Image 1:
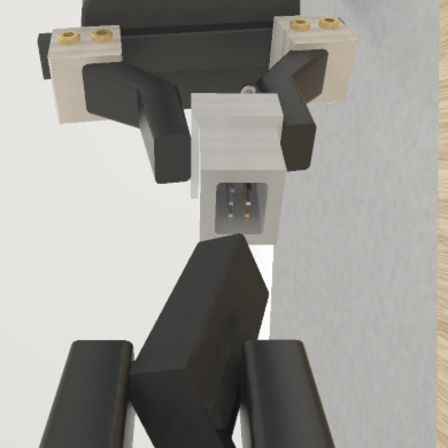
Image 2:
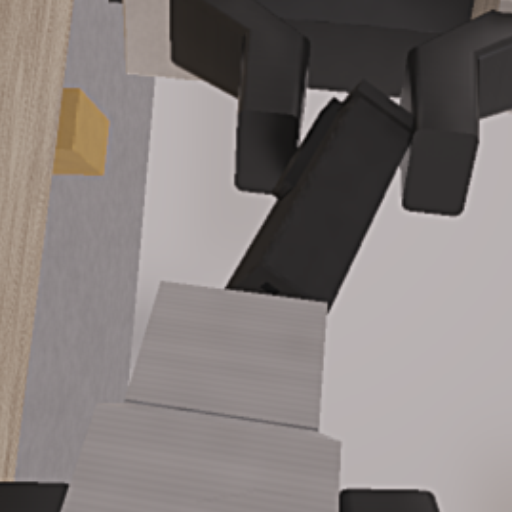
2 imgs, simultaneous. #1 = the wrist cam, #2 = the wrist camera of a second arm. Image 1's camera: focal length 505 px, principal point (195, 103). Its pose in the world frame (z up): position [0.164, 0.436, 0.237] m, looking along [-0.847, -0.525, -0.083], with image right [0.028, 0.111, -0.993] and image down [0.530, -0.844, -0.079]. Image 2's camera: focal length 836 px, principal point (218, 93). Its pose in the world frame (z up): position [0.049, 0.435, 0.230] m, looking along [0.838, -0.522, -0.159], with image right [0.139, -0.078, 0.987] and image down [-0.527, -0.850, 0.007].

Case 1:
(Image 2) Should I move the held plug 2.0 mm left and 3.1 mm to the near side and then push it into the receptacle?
Not yet. Swing the held plug's tail end 17.5° left and 13.4° to the far side, pivoting on its tip. Twist it 27.0° clockwise, as seen from its tail end. Then make that move, and slide it straight in.

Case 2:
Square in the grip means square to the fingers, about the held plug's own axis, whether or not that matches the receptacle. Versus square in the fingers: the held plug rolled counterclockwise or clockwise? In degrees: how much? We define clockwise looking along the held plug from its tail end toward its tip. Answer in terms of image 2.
Counterclockwise, 25.0°
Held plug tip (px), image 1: (233, 268)
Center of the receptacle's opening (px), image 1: (240, 209)
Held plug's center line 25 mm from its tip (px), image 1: (182, 399)
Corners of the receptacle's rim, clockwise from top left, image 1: (216, 182), (268, 182), (262, 234), (214, 234)
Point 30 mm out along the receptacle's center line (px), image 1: (260, 380)
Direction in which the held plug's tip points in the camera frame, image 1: [0.31, -0.32, 0.90]
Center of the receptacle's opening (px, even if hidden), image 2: (239, 362)
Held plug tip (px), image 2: (269, 307)
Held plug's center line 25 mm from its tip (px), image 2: (357, 144)
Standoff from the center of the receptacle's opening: 10.0 mm
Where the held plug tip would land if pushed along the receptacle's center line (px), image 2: (257, 388)
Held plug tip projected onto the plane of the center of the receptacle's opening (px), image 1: (229, 222)

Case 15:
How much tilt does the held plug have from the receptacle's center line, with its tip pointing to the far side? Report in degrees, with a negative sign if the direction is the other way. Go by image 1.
+14.5

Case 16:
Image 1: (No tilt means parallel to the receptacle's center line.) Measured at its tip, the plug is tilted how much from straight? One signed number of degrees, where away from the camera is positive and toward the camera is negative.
+14.5°
